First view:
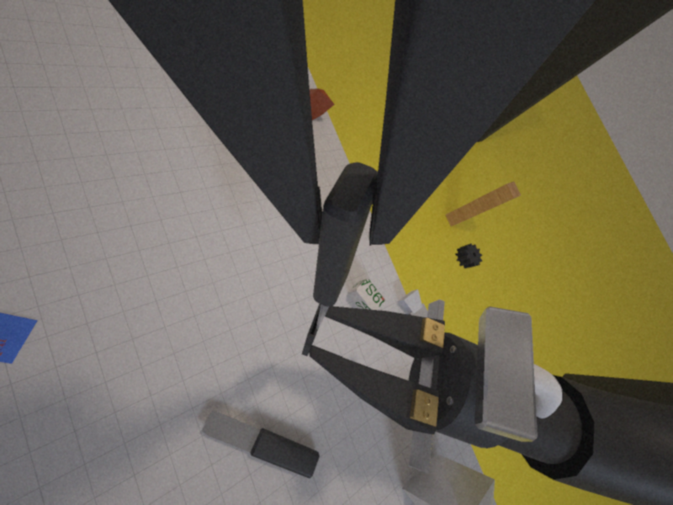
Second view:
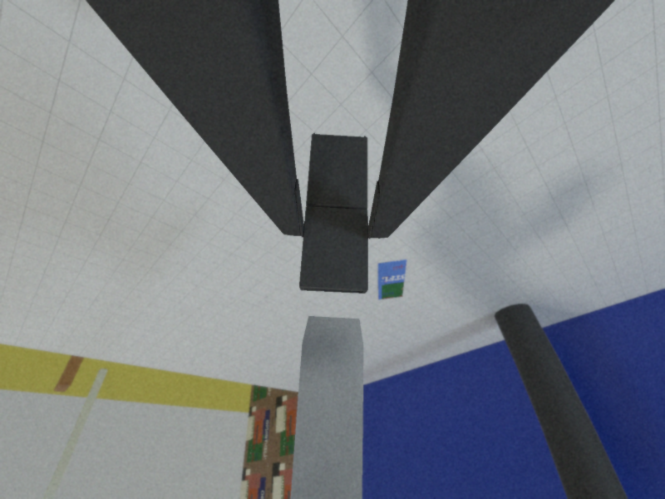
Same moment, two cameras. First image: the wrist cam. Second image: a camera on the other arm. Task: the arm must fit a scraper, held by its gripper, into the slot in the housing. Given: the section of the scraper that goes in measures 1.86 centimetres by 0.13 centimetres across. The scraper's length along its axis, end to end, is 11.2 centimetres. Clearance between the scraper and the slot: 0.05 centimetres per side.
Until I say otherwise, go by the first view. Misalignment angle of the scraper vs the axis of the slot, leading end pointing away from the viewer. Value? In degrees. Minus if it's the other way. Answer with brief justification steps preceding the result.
If it were straight, the scraper would be seen about 18° from end-on
It's seen about 18° from end-on
Its back end leans 18 - 18 = 0°
Final answer: 0
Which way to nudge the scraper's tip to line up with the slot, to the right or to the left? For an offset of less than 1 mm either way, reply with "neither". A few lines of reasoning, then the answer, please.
Leading end at [323, 317], slot at [317, 319]
Gap along the axis ≈ 9.0 mm
Pushed straight in, it lands at [321, 322]
Its miss has a component of 4.7 px to the right
Scale that way ≈ 1.59 px/mm
Offset = 4.7 / 1.59 = 3.0 mm
Final answer: left
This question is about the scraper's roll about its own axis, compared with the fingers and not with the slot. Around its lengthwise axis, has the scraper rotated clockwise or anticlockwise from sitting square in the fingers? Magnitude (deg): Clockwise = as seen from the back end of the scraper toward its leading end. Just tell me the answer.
21 degrees clockwise
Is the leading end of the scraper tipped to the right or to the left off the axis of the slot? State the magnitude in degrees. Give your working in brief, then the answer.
Leading end at [323, 317]
50 mm back along its center line: [331, 283]
If it were straight, that would be at [336, 285]
The difference has a component of 5.5 px to the left
At about 2.21 px/mm, that's 5.5 / 2.21 = 2.5 mm
Its back end leans asin(2.5 / 50) = 3° that way, so its leading end points to the right
Final answer: 3 degrees right
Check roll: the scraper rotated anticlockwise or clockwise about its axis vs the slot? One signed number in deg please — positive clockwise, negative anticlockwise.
4
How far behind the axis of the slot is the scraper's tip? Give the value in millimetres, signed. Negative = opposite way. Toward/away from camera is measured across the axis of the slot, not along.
-0.4
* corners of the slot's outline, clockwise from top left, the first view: [320, 305], [324, 306], [313, 335], [310, 333]
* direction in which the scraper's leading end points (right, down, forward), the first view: [-0.11, 0.51, 0.85]
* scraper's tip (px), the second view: [334, 317]
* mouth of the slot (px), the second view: [333, 290]
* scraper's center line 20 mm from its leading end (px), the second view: [331, 388]
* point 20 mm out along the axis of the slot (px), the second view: [330, 355]
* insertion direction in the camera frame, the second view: [0.04, -0.94, 0.35]
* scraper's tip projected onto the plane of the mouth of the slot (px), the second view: [335, 288]
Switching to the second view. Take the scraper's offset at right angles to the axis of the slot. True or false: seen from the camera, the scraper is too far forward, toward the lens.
True
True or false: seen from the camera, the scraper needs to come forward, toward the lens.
False
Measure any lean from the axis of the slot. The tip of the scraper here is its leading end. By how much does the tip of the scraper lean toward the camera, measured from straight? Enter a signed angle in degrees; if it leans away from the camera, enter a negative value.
3°
